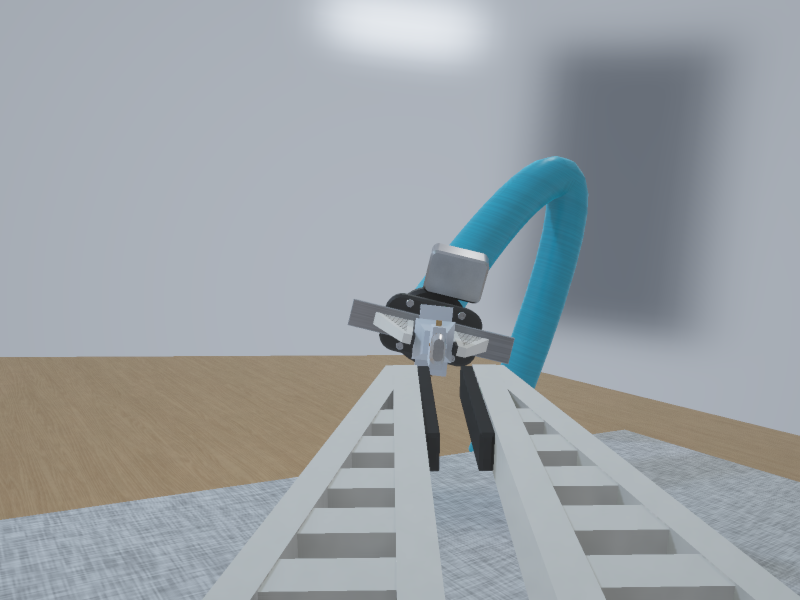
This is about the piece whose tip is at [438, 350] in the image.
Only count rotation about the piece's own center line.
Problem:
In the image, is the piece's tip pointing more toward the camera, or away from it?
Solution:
toward
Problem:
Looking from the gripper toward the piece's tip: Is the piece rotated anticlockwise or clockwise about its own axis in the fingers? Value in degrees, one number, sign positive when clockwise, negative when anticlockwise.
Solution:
8
